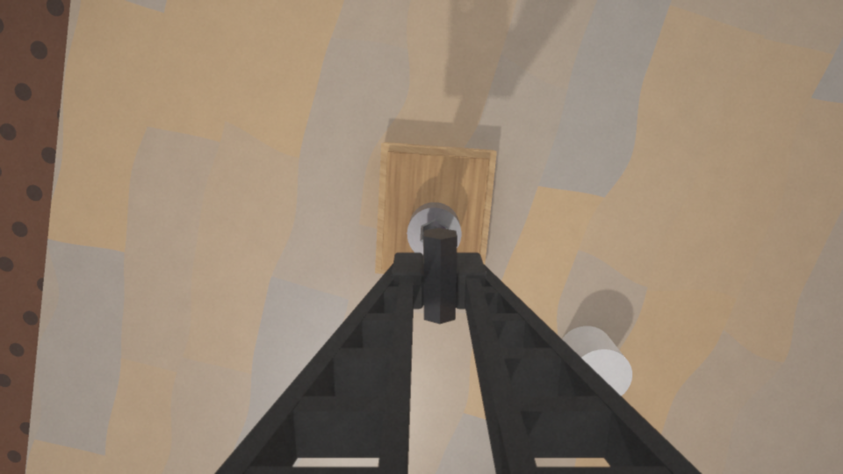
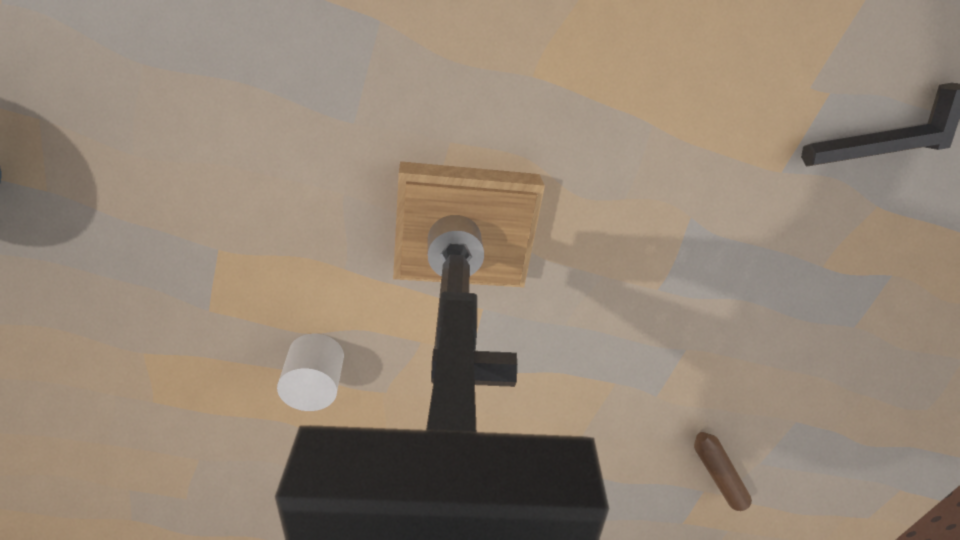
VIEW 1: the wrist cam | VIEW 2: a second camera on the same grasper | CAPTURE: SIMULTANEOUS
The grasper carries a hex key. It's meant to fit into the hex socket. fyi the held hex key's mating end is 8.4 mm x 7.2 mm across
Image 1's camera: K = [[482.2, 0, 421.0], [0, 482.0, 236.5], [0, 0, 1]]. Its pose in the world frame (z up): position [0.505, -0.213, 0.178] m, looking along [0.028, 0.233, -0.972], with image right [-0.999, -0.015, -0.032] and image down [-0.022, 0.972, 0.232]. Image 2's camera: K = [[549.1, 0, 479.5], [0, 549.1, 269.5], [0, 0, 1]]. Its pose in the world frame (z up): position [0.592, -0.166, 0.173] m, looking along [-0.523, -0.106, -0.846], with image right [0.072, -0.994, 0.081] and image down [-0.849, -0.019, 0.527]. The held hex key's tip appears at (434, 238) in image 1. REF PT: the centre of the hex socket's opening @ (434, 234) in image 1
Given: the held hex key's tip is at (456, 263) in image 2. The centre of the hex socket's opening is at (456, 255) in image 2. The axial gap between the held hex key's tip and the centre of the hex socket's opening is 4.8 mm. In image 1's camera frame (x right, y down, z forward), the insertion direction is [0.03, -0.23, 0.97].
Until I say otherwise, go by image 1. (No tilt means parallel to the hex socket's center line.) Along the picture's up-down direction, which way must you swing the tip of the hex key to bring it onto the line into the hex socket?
Downward
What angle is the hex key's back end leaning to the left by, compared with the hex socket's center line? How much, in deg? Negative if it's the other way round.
-2
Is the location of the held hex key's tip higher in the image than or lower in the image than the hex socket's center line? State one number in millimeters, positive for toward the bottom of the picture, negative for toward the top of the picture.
0
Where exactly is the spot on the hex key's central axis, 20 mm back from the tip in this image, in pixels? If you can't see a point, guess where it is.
(436, 260)
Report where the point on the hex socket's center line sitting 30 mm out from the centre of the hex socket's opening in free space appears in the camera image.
(433, 259)
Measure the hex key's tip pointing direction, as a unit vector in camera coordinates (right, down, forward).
[0.00, -0.31, 0.95]
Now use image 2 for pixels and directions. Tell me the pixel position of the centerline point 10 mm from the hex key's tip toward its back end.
(455, 282)
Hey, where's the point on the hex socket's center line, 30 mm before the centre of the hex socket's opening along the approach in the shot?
(460, 312)
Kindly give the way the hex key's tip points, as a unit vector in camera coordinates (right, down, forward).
[0.00, -0.55, 0.83]
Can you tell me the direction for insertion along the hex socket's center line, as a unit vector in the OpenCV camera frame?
[-0.08, -0.53, 0.85]
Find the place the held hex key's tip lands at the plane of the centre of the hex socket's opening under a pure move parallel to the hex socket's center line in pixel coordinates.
(455, 256)
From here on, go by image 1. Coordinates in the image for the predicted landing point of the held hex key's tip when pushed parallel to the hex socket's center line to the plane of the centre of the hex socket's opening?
(434, 234)
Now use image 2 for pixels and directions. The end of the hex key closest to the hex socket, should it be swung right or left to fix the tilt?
It should be swung left.
